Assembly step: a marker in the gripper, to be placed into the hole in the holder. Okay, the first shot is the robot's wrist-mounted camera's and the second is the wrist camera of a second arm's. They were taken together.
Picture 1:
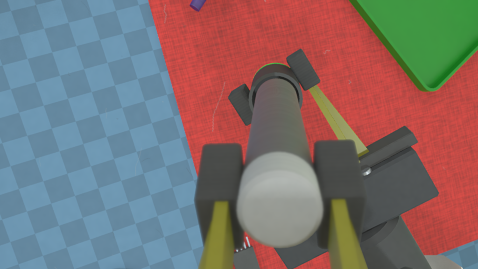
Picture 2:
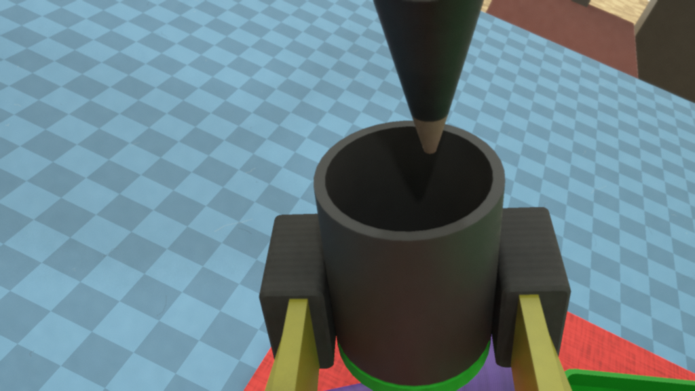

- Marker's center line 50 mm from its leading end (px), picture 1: [276, 116]
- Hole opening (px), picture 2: [407, 174]
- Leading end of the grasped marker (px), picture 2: [430, 149]
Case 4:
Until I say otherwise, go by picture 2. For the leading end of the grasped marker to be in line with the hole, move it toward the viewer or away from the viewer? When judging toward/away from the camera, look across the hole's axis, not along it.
Toward
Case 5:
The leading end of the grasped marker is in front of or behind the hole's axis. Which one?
Behind
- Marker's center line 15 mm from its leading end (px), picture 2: [429, 42]
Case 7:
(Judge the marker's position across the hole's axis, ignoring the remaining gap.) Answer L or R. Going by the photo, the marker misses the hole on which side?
R
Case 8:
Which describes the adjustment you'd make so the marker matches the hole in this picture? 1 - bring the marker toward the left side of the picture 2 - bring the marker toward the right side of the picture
1
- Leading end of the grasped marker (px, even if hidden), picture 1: [275, 87]
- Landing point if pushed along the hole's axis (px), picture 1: [275, 87]
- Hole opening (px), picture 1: [275, 99]
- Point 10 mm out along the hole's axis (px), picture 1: [275, 104]
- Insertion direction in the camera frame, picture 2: [0.08, 0.75, 0.65]
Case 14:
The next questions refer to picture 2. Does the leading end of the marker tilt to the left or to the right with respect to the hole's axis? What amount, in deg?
0°
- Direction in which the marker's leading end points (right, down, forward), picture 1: [0.07, -0.29, 0.95]
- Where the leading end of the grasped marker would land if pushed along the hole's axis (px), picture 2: [430, 150]
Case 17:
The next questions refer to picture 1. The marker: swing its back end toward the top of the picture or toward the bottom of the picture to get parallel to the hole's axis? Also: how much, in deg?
0°
